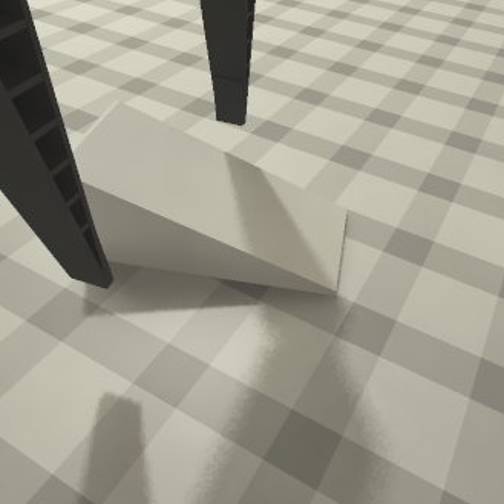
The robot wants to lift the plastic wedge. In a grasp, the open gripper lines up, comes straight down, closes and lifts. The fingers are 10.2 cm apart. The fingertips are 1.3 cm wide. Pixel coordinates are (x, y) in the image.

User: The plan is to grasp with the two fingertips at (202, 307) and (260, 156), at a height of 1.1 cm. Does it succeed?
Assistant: Yes
